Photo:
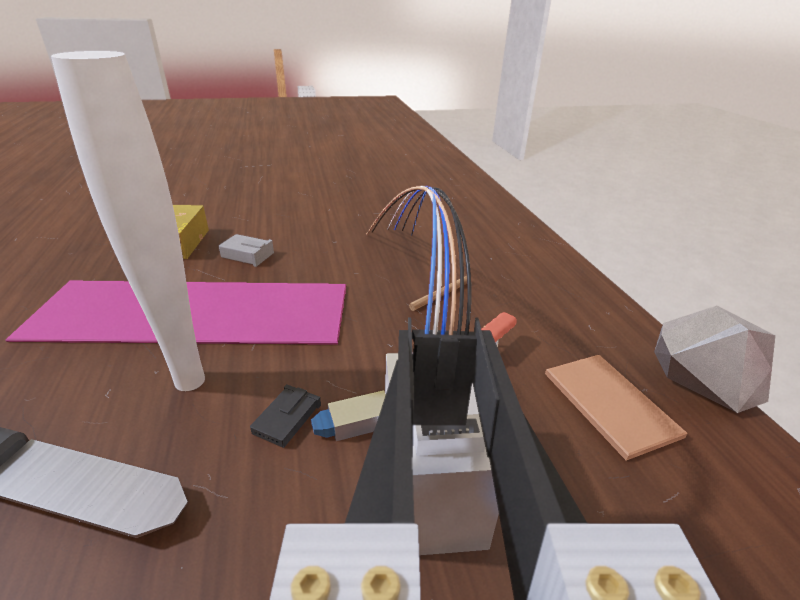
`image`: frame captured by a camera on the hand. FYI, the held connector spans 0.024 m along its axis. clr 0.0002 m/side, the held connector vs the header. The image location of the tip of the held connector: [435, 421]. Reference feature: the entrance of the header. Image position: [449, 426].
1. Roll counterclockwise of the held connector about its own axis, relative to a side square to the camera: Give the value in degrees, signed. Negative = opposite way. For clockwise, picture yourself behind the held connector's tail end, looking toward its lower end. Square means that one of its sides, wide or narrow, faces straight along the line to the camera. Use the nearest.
16
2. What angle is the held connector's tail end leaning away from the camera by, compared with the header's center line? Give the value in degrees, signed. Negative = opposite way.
17
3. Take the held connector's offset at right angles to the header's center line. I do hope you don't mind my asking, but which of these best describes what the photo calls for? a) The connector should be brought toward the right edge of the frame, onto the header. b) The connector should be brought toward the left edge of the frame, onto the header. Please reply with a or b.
a
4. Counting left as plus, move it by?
-3.9 mm
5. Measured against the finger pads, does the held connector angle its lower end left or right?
Left
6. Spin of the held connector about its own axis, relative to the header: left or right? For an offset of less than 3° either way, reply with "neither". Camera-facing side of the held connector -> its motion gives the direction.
neither
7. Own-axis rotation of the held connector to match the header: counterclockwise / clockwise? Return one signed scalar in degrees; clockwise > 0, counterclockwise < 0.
2
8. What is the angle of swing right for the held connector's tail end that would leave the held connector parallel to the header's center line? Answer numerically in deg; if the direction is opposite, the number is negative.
-1
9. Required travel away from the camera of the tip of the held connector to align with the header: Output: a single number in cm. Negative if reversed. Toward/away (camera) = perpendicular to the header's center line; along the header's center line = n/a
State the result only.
0.24
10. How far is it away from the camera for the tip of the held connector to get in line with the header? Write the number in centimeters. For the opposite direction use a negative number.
0.24
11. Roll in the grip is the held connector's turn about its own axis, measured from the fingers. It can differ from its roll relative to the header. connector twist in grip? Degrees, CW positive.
-8°
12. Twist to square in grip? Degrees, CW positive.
+8°
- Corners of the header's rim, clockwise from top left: [420, 421], [476, 418], [480, 432], [422, 436]
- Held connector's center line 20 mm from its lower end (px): [444, 350]
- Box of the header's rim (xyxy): [420, 418, 480, 436]
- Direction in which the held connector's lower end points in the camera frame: [-0.09, 0.95, 0.30]
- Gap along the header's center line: 0.41 cm
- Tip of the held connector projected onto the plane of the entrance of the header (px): [434, 431]
